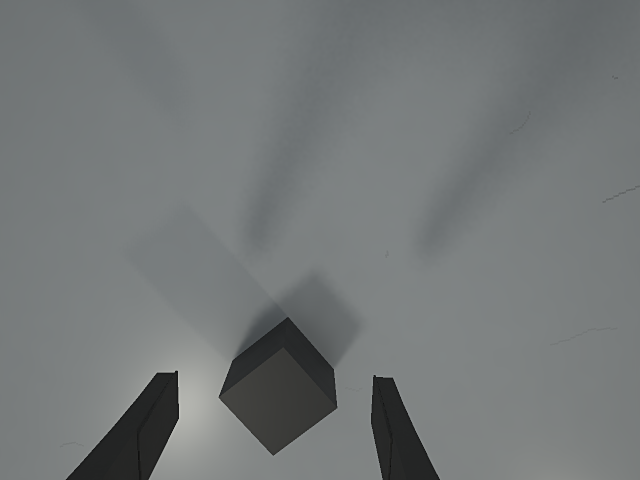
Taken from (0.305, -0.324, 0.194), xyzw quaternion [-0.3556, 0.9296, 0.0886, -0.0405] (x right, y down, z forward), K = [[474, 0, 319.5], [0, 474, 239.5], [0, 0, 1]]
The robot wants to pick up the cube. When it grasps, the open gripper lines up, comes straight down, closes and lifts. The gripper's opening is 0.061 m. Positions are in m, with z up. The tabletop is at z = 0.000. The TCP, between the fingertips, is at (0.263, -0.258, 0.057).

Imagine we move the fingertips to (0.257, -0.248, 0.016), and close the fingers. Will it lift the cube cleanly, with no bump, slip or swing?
Yes

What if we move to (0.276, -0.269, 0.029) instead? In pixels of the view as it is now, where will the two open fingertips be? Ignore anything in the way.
(191, 312) and (357, 316)

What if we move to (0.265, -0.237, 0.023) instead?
(164, 384) and (320, 387)

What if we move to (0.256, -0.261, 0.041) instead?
(212, 376) and (386, 380)

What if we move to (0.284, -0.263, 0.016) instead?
(172, 297) and (328, 301)

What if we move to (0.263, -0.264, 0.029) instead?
(208, 345) and (372, 349)

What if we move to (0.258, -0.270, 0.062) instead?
(209, 385) and (410, 389)
